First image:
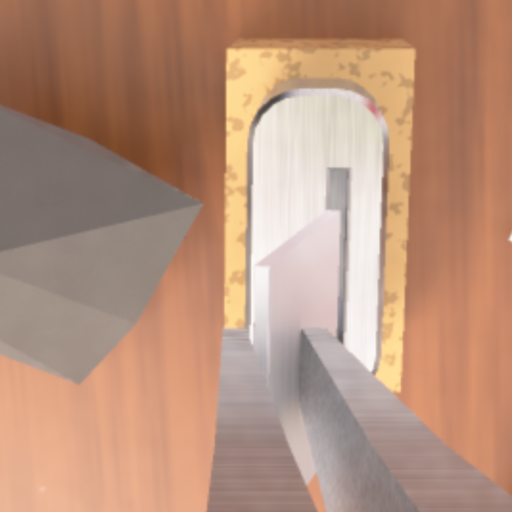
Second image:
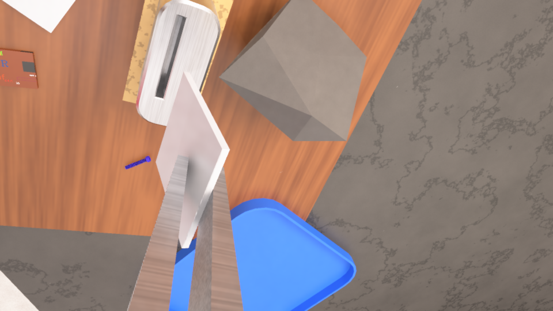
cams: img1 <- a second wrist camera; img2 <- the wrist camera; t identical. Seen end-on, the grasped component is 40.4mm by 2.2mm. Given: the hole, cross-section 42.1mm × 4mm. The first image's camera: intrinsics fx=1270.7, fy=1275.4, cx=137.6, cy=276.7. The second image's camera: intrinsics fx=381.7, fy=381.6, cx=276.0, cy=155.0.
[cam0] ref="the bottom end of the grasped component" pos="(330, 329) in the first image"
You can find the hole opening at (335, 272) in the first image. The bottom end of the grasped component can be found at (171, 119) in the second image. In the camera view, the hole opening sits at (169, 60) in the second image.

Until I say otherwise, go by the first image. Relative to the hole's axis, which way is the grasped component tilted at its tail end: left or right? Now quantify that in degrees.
left, 13°
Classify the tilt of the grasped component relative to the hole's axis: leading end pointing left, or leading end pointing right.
right
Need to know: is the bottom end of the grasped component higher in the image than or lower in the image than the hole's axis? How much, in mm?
higher, 1.9 mm
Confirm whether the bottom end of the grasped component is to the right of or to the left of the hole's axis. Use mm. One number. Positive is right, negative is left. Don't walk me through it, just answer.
-1.5
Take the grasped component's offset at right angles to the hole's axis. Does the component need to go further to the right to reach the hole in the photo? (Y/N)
Y
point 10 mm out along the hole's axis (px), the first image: (336, 283)
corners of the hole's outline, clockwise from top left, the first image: (329, 170), (348, 170), (342, 370), (323, 370)
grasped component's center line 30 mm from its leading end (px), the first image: (285, 381)
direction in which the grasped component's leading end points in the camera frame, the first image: [0.36, -0.22, 0.91]
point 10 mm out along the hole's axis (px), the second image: (169, 68)
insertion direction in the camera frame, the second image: [-0.21, -0.59, 0.78]
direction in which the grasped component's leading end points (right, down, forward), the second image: [-0.40, -0.63, 0.67]
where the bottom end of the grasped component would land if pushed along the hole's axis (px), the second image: (172, 64)
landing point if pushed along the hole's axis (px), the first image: (328, 263)
